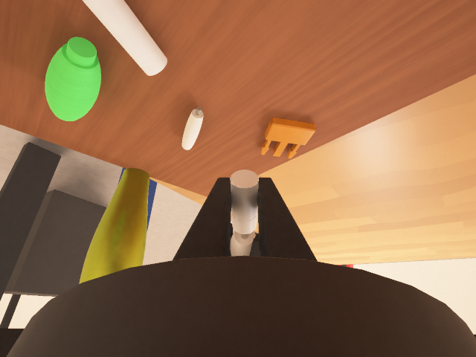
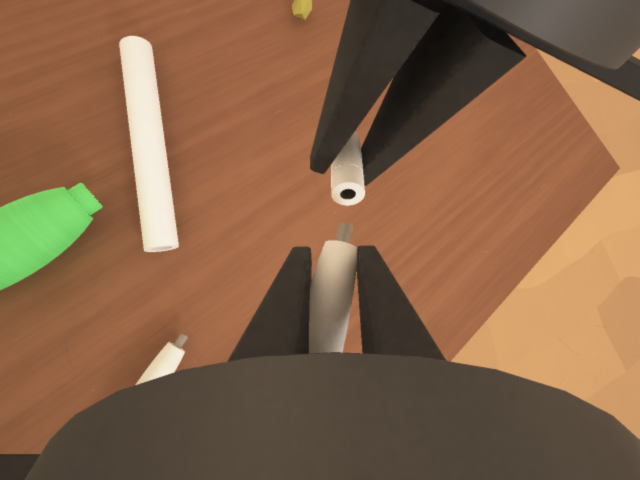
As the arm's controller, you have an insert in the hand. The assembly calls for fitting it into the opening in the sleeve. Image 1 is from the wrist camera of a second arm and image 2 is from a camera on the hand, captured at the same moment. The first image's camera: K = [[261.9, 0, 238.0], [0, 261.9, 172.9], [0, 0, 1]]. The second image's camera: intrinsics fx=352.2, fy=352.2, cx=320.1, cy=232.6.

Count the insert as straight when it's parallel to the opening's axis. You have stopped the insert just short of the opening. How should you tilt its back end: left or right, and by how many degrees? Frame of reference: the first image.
Right, 6°
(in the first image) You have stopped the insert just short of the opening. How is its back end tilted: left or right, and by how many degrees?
Left, 6°
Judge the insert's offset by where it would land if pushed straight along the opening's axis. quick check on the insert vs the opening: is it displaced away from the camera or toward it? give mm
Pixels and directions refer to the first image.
away from the camera, 3.8 mm
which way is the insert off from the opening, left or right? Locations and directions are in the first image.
right
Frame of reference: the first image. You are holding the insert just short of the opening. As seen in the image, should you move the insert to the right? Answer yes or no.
No
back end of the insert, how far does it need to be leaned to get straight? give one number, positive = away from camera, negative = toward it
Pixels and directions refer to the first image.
-21°
